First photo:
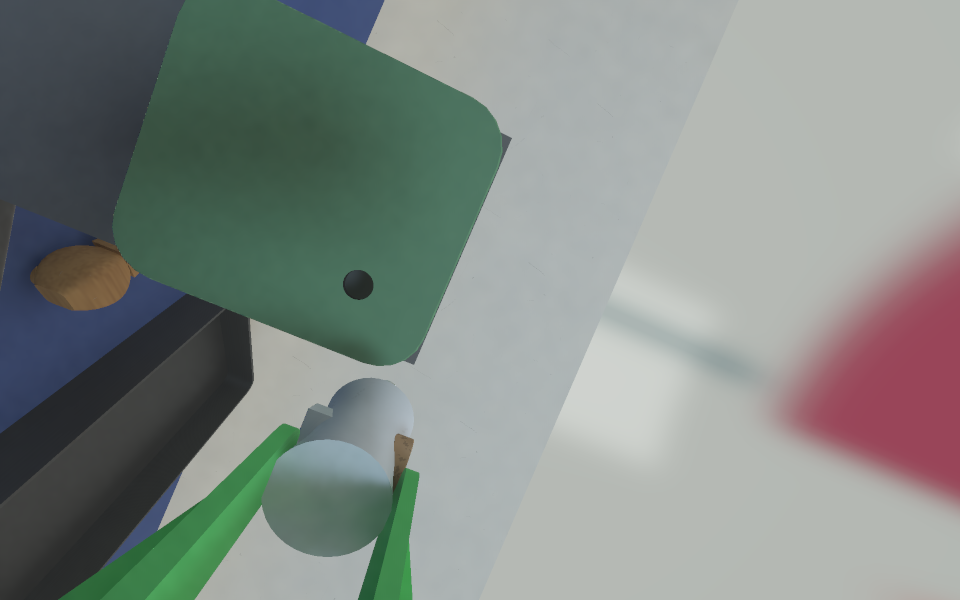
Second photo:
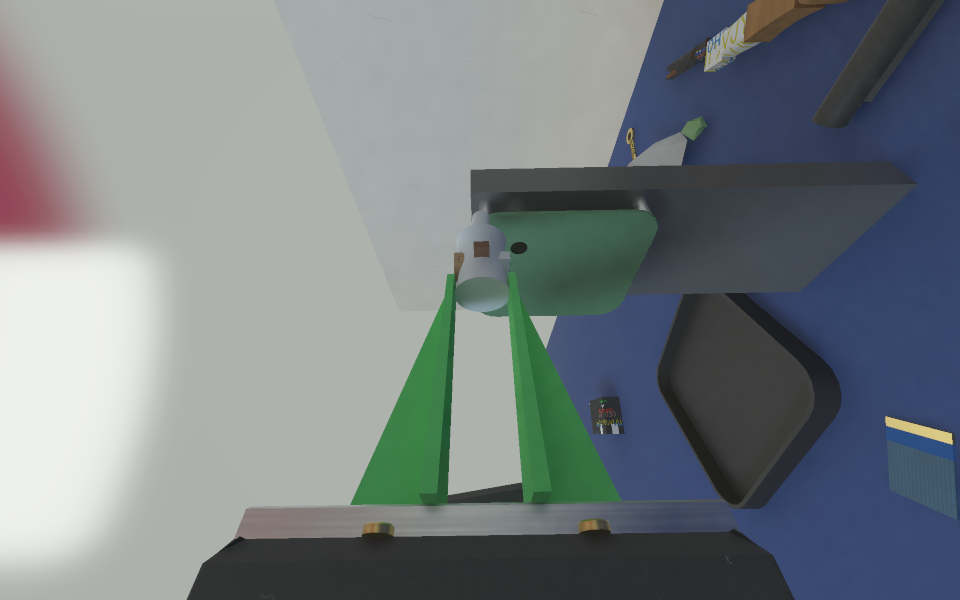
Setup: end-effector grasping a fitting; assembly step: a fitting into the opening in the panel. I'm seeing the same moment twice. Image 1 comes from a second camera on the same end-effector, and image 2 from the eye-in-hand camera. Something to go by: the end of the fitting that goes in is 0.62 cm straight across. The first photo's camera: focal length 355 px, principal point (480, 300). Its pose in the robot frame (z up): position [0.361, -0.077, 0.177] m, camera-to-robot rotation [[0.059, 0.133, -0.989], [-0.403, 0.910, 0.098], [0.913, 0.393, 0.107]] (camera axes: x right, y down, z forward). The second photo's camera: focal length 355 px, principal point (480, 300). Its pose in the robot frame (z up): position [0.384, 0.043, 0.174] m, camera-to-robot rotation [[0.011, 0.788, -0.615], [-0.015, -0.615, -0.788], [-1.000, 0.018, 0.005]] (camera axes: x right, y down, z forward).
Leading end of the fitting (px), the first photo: (384, 392)
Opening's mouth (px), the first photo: (358, 284)
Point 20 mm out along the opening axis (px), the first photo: (327, 294)
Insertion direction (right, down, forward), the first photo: [-0.06, -0.13, 0.99]
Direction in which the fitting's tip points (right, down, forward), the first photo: [-0.06, -0.13, 0.99]
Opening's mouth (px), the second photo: (519, 248)
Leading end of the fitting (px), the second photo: (480, 217)
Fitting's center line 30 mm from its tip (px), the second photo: (482, 279)
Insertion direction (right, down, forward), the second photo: [-0.01, -0.79, 0.62]
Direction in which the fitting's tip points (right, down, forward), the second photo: [-0.01, -0.79, 0.62]
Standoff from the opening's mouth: 4.6 mm
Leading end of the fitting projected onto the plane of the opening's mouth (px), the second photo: (480, 209)
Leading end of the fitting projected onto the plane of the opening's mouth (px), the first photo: (388, 384)

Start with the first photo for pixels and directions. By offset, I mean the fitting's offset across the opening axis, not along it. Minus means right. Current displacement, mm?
-6.2 mm

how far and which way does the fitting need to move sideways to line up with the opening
6.2 mm left

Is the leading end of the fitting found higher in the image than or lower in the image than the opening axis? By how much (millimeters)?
Lower, 24.7 mm
